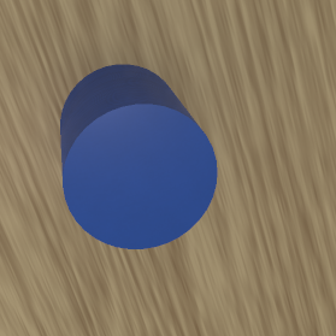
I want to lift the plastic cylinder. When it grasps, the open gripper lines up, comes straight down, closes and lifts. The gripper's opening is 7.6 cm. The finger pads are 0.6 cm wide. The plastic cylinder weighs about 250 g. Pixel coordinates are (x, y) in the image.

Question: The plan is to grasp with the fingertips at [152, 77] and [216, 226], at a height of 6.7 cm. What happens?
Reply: It slips out as the fingers close.
